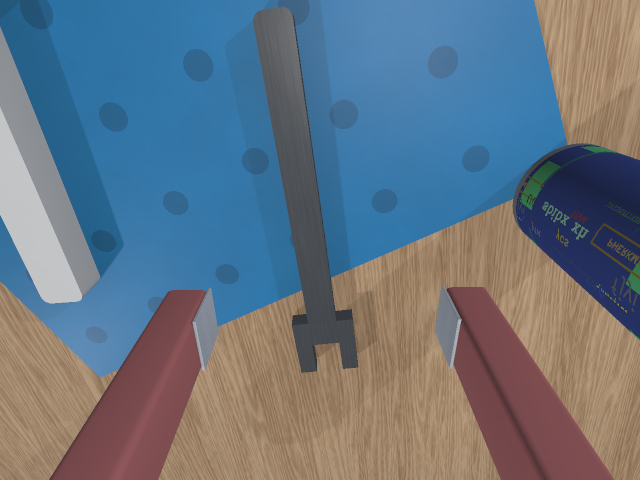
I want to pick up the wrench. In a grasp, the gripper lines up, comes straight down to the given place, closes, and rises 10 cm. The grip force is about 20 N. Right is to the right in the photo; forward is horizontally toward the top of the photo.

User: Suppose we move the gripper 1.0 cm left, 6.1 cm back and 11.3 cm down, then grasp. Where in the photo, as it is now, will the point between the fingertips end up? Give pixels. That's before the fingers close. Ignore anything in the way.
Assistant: [308, 281]

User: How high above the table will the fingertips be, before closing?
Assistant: 1.1 cm

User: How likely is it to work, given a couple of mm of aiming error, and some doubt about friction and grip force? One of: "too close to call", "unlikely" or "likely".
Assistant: too close to call
